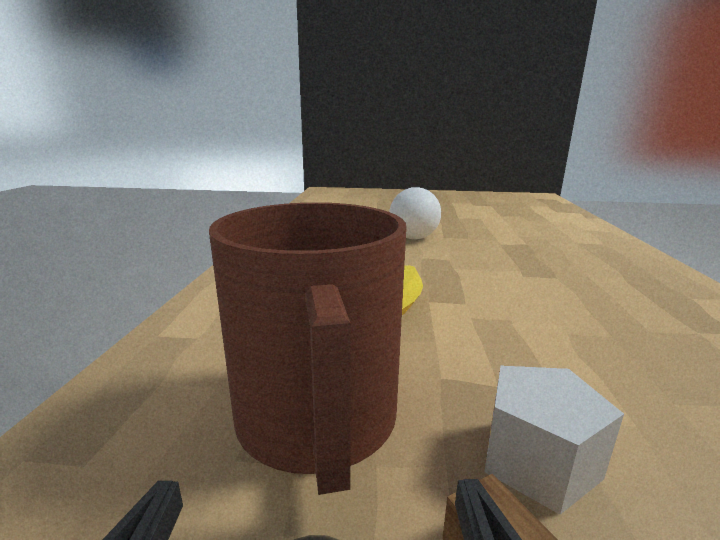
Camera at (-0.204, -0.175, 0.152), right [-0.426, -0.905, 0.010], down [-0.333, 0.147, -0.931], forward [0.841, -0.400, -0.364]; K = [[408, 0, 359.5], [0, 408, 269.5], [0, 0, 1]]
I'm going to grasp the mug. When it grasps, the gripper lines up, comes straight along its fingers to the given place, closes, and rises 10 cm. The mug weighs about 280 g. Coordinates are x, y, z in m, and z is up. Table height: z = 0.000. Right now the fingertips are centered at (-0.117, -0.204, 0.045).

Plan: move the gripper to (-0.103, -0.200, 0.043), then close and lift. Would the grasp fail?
Yes.

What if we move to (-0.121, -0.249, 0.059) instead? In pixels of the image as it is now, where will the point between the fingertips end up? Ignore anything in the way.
(453, 420)

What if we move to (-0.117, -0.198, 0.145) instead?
(279, 149)

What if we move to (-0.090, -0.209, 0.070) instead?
(306, 370)

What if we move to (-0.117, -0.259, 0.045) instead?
(466, 435)
